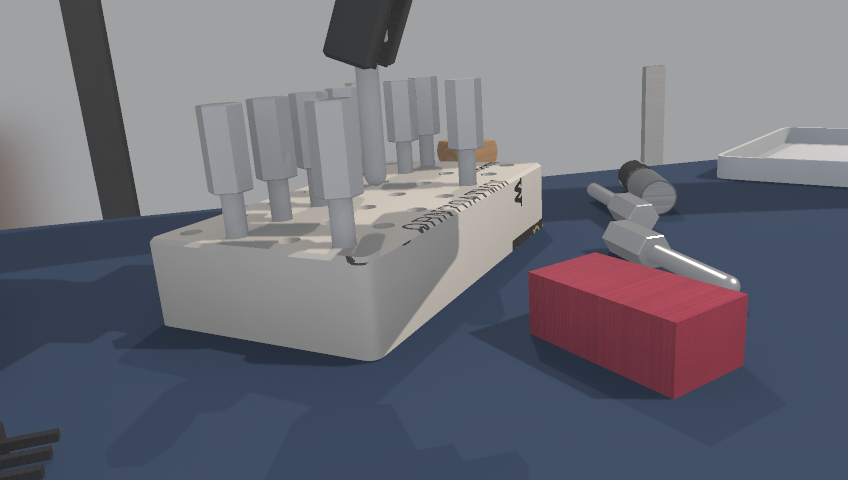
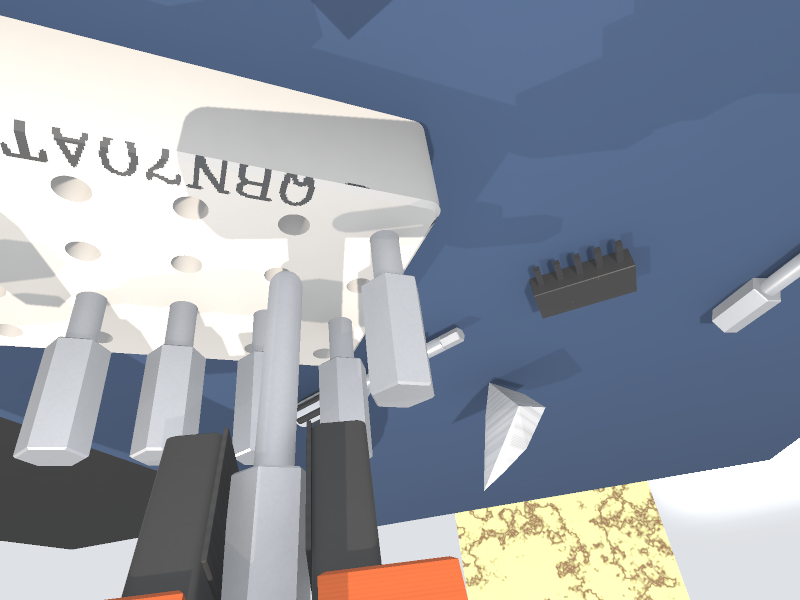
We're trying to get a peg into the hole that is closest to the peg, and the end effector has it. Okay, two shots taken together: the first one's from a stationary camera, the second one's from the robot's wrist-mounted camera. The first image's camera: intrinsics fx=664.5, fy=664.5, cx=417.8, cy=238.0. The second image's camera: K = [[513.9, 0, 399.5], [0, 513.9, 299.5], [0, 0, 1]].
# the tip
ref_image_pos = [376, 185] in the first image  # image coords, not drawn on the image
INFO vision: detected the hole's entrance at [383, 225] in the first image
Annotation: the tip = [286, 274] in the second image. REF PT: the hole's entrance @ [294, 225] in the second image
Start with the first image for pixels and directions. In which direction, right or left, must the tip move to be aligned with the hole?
Right
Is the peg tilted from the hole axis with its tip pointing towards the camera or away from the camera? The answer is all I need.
Towards
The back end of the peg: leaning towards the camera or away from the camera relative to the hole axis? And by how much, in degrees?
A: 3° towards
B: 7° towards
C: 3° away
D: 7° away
C
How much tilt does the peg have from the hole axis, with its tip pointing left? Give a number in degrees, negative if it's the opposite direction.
0
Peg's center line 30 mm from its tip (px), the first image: [368, 95]
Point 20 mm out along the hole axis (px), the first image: [378, 168]
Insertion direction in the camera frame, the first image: [0.07, 0.96, 0.26]
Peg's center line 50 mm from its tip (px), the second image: [272, 492]
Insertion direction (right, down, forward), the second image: [-0.11, -0.83, 0.54]
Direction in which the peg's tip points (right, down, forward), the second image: [-0.07, -0.84, 0.54]
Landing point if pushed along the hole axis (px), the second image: [287, 230]
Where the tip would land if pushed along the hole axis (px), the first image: [379, 224]
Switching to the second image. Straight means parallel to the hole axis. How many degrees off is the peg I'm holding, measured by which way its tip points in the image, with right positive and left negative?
3°
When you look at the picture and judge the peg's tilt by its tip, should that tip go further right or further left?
The tip should go further left.
